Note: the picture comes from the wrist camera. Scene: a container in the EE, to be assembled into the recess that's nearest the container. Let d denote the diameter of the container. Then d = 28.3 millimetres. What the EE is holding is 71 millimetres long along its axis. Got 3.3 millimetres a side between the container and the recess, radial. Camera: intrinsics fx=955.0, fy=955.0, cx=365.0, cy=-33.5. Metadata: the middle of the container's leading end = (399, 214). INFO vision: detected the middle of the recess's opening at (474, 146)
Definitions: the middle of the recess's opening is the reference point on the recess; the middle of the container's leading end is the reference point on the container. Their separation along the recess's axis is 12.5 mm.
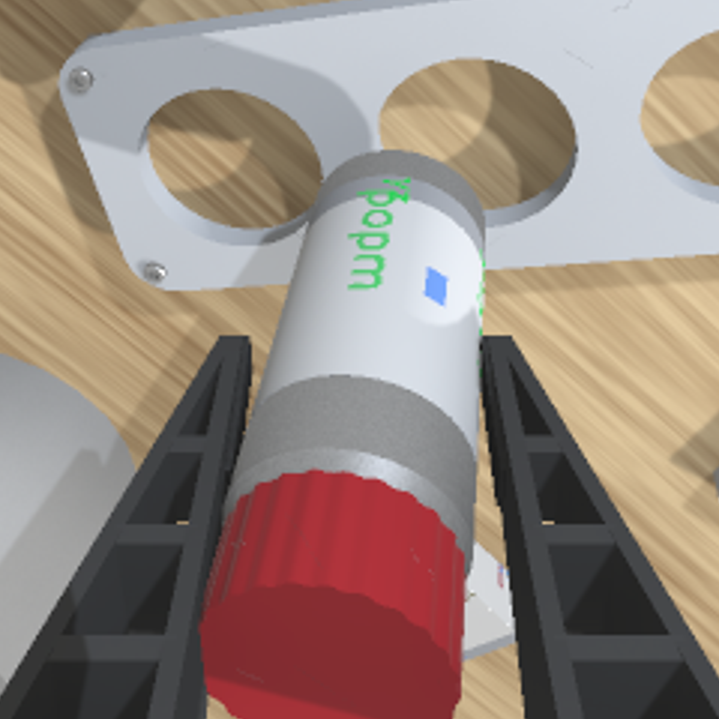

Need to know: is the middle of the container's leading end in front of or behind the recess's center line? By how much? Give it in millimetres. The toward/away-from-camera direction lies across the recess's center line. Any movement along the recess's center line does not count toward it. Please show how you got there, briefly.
Leading end at (399, 214), recess at (474, 146)
Gap along the axis ≈ 12.5 mm
Pushed straight in, it lands at (408, 169)
Its miss has a component of 32.6 px away from the viewer
Scale that way ≈ 4.72 px/mm
Offset = 32.6 / 4.72 = 6.9 mm
So: Behind, 6.9 mm

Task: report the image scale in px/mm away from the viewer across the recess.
4.8

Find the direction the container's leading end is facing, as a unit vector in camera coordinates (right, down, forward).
[0.14, -0.40, 0.91]

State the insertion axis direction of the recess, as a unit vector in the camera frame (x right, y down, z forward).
[0.15, -0.41, 0.90]
